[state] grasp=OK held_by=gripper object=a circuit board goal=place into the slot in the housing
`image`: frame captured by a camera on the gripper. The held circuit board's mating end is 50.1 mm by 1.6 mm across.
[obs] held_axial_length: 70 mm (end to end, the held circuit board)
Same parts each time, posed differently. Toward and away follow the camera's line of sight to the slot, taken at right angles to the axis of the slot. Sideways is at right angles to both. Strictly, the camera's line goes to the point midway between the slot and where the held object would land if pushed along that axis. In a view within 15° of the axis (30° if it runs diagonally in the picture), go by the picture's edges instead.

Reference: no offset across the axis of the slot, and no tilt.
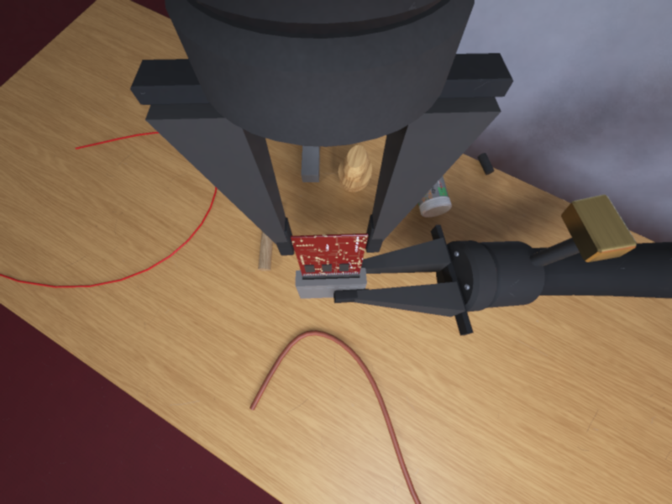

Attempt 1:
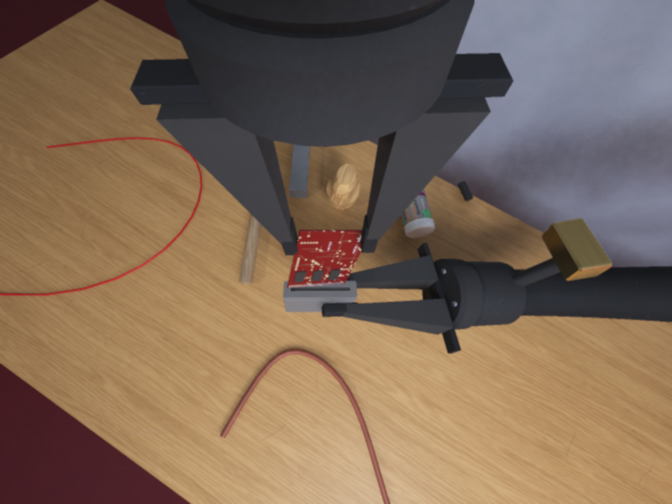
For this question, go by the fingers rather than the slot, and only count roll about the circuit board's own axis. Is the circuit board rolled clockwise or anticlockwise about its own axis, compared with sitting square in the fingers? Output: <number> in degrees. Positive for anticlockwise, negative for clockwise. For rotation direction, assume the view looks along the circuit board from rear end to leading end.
10.9
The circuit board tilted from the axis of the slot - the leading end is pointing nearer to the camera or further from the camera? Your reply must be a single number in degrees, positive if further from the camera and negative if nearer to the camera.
-8.8
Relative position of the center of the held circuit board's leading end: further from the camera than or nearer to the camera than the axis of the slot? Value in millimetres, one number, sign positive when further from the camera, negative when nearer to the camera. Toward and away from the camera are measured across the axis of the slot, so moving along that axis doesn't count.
0
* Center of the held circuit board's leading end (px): (316, 285)
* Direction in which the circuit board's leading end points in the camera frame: [-0.25, 0.61, 0.75]

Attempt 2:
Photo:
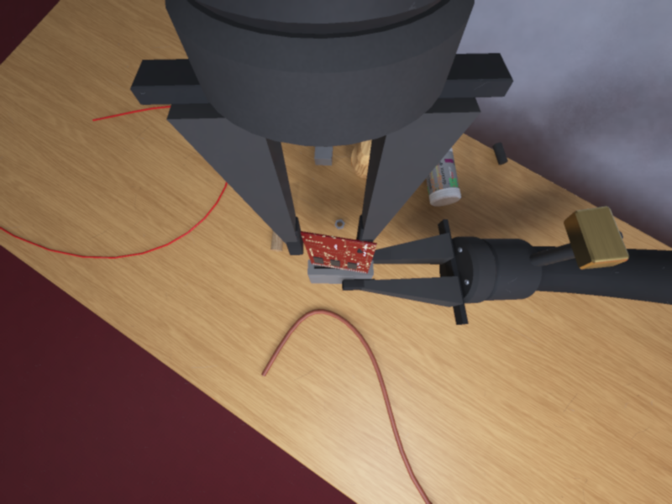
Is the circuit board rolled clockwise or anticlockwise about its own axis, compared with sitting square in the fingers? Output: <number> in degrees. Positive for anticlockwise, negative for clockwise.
-12.5
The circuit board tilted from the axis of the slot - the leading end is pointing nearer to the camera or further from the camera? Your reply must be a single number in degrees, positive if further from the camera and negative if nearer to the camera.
-0.5
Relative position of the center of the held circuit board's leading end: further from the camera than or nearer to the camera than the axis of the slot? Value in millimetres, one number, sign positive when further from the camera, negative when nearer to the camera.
-7
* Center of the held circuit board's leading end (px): (339, 268)
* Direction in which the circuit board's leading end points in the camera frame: [0.02, 0.33, 0.94]

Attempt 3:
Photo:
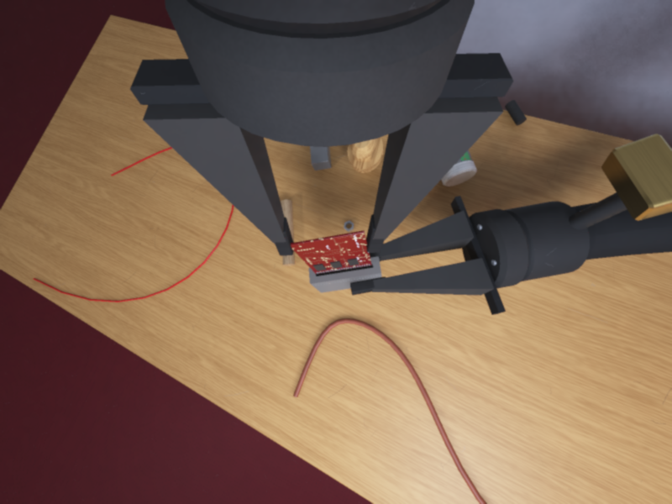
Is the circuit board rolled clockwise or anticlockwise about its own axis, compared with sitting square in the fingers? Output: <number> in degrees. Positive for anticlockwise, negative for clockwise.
3.7
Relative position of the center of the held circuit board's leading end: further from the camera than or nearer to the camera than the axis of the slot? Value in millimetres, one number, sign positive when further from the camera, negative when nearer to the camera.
1
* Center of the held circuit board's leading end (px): (343, 268)
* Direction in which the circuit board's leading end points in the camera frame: [0.19, 0.34, 0.92]

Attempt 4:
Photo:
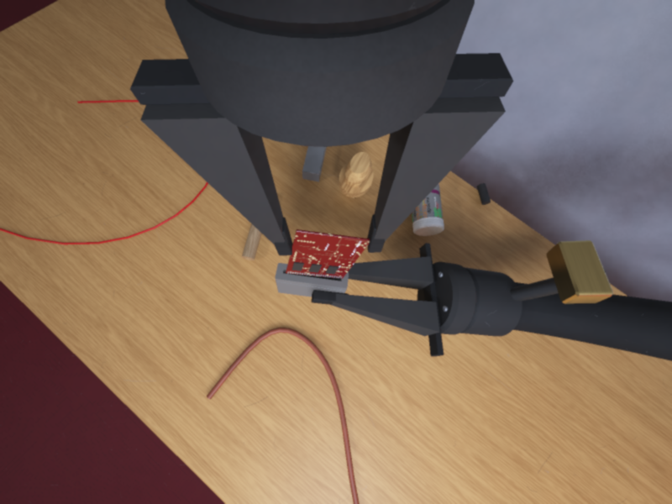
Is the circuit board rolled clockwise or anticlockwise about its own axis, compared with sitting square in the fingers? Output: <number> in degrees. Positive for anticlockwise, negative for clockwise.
-2.0
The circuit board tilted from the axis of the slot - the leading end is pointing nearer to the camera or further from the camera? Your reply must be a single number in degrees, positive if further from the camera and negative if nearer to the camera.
-1.6
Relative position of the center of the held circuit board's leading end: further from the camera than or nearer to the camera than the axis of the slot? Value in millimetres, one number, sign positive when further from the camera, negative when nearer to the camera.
-2
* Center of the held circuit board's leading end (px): (314, 275)
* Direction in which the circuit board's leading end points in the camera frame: [-0.25, 0.44, 0.86]

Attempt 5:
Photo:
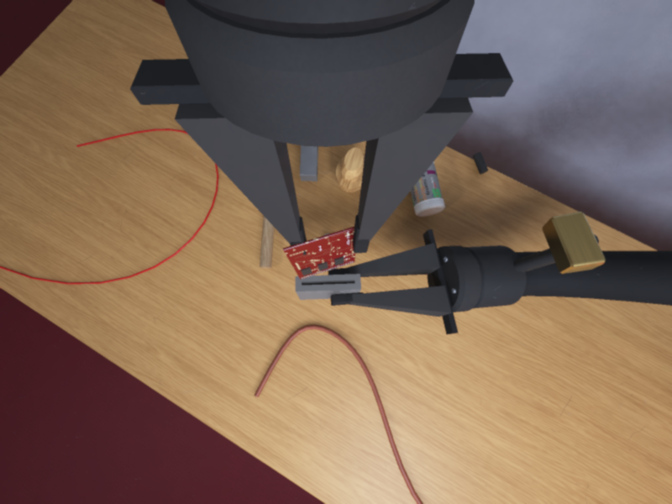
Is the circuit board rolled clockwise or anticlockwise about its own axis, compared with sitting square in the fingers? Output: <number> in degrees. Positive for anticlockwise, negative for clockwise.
15.6
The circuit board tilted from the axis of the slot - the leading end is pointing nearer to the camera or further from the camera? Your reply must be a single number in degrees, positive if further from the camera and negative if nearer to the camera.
0.0
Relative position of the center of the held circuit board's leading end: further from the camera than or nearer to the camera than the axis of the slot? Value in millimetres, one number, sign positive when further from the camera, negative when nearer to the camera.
4
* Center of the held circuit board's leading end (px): (327, 270)
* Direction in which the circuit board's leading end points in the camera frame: [0.04, 0.36, 0.93]

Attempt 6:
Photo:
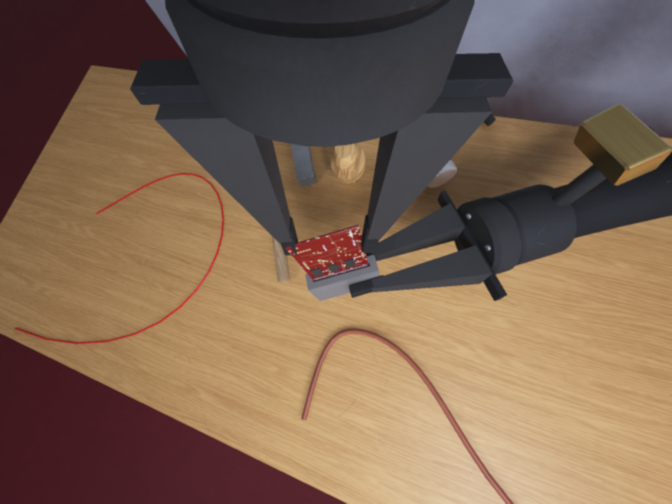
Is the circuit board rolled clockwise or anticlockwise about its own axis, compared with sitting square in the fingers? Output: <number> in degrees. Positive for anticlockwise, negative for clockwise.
10.2
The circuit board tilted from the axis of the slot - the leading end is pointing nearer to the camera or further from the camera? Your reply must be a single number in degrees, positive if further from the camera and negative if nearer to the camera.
0.5
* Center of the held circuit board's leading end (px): (340, 272)
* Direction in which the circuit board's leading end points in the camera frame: [0.19, 0.40, 0.90]

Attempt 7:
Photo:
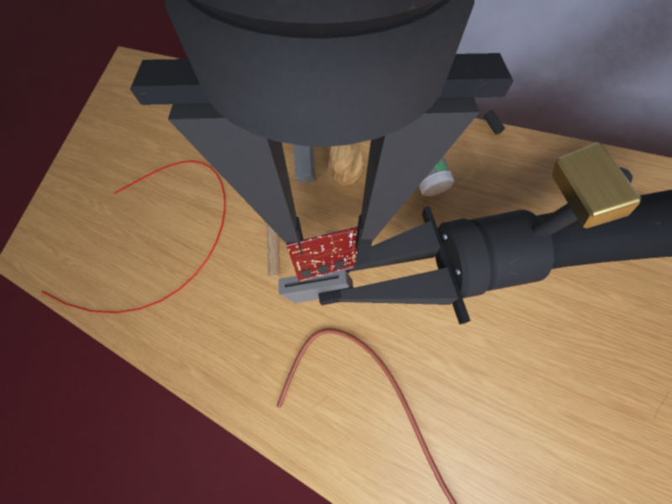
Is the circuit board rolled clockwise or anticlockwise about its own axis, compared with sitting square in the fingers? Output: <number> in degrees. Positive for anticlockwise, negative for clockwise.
13.5
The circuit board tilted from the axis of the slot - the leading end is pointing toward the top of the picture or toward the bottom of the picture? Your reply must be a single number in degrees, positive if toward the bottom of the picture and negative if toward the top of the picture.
3.0
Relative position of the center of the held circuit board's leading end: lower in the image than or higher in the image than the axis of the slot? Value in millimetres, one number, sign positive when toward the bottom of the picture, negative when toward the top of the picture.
-3
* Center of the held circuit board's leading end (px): (326, 274)
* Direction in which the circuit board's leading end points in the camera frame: [0.00, 0.43, 0.90]
